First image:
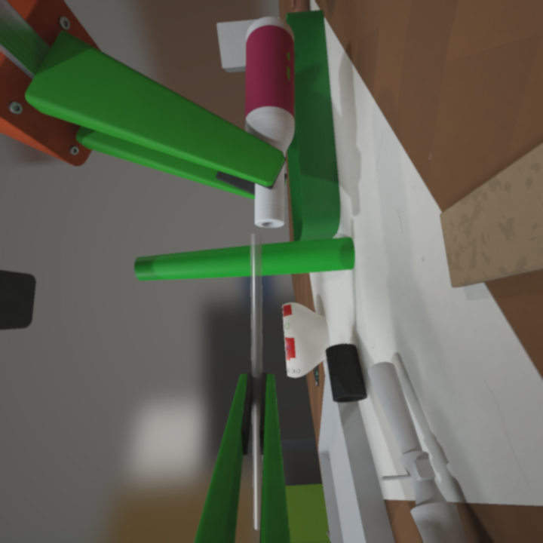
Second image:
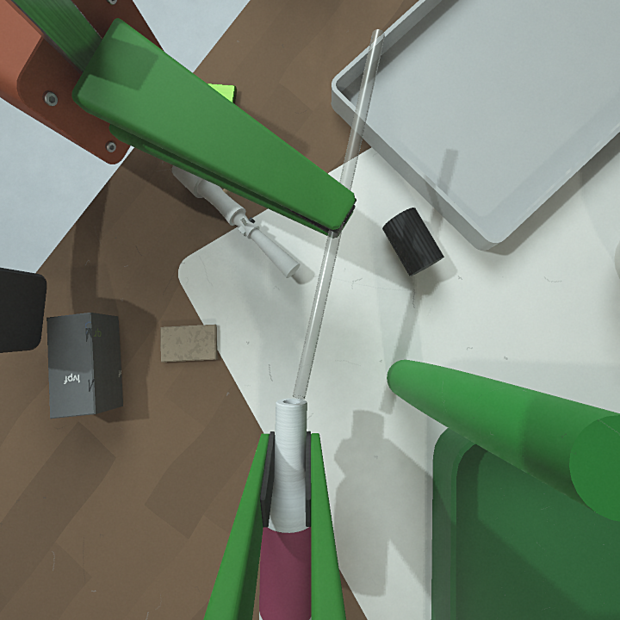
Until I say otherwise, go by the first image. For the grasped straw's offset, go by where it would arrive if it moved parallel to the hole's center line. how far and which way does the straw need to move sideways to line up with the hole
6.4 mm right

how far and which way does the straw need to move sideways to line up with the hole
6.4 mm right

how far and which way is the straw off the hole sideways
6.4 mm left

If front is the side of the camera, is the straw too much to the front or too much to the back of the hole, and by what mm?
Too much to the back, 4.0 mm.

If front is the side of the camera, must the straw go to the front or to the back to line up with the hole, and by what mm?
To the front, 4.0 mm.

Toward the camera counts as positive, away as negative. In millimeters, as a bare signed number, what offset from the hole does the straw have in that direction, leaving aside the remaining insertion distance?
-4.0

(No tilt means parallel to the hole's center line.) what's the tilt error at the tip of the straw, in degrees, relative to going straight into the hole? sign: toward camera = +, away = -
+11.0°
